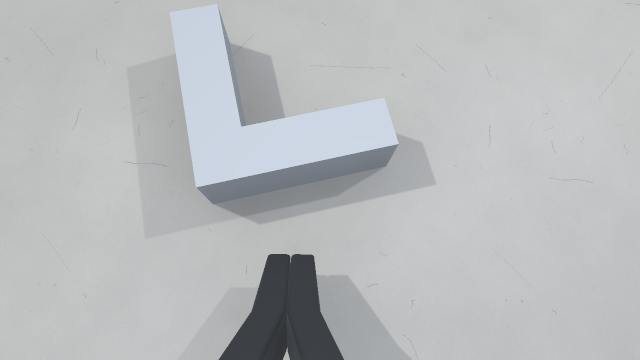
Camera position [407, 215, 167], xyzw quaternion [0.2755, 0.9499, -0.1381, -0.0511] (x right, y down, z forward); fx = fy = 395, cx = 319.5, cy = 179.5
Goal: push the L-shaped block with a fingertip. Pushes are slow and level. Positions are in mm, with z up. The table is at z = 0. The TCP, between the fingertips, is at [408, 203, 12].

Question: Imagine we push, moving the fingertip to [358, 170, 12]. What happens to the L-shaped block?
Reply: It slides, and turns counterclockwise by about 20° (seen from above).
